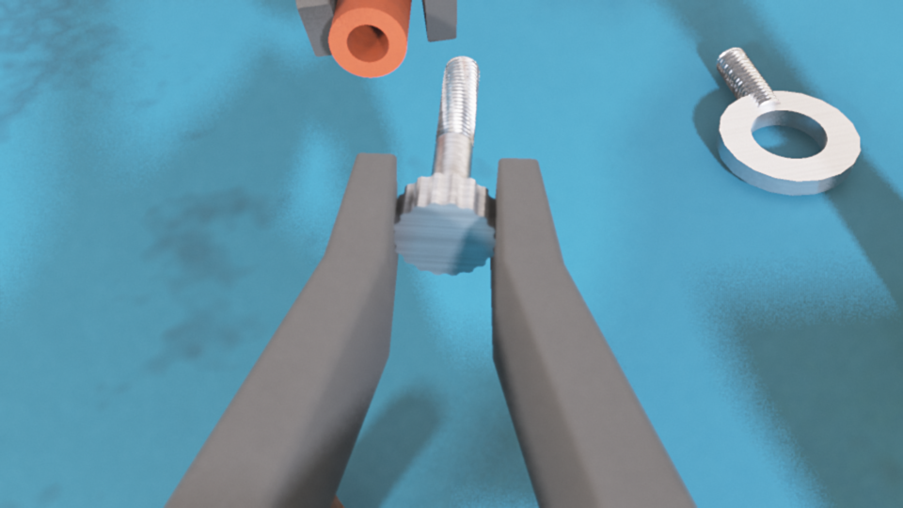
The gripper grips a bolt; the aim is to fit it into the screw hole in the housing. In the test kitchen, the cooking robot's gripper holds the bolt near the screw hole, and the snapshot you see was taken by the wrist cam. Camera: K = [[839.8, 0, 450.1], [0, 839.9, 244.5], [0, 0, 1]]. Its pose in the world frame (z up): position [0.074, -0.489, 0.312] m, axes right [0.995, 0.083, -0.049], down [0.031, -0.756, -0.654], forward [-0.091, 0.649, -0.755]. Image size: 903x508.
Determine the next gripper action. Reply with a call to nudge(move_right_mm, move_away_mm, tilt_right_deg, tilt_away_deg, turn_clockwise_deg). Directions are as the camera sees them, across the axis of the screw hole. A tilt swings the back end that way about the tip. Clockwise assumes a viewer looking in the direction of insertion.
nudge(-16.1, -1.6, 3, -3, 0)

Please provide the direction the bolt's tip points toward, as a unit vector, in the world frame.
[-0.01, 1.00, -0.05]

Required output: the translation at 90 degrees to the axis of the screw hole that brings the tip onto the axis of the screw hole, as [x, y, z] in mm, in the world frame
[-15.7, -0.7, 4.0]

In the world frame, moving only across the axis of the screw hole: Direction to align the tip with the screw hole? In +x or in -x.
-x

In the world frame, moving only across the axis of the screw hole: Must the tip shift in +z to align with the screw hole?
yes
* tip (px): [462, 70]
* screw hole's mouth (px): [367, 43]
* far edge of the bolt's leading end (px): [460, 84]
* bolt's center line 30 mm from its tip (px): [449, 192]
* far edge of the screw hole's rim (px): [367, 62]
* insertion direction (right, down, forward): [0.02, -0.69, 0.73]
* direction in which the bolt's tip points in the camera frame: [0.07, -0.72, 0.69]
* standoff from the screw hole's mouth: 2.6 mm
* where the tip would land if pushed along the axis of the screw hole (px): [462, 62]
